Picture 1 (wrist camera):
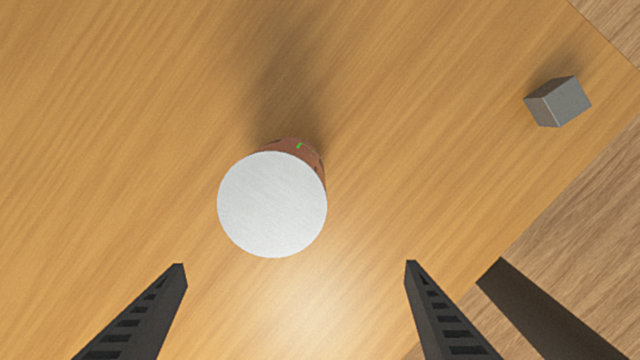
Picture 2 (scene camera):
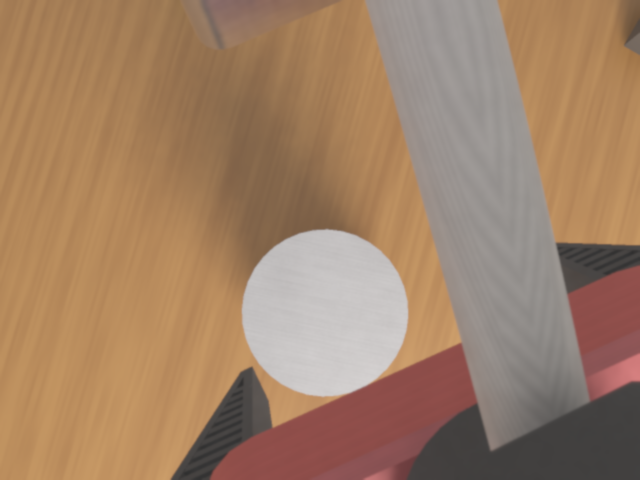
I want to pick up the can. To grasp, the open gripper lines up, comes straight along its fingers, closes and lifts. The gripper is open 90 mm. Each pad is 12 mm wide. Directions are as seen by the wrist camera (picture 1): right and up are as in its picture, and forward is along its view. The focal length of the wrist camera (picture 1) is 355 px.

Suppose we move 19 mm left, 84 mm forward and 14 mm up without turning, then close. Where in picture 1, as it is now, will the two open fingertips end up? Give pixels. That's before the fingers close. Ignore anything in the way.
[206, 218] and [345, 216]

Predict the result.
It's held firmly, and lifts cleanly.
